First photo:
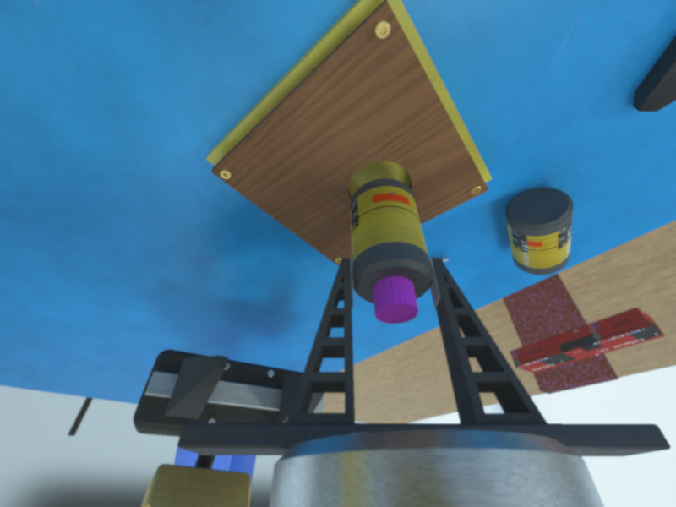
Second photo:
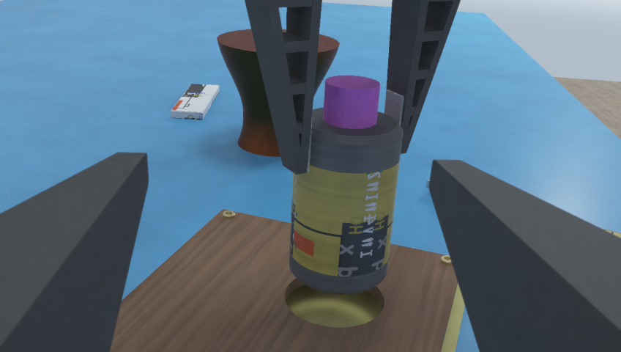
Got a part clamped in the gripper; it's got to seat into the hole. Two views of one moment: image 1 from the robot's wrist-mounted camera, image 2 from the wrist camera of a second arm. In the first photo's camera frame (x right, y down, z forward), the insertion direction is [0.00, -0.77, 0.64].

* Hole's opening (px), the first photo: (379, 188)
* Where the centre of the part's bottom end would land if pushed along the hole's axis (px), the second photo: (335, 297)
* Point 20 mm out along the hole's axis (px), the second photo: (338, 246)
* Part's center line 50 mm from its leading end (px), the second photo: (348, 131)
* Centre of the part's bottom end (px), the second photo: (337, 270)
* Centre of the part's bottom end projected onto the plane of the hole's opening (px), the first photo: (379, 189)
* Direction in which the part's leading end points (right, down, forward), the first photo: [0.00, -0.77, 0.64]
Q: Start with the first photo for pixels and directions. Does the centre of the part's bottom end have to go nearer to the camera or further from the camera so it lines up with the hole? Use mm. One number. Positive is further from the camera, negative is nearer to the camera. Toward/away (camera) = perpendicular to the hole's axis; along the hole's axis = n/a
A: -0.5
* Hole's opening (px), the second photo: (334, 297)
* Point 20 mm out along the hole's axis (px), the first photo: (382, 213)
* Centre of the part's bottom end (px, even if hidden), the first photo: (381, 202)
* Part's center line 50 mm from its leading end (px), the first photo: (392, 280)
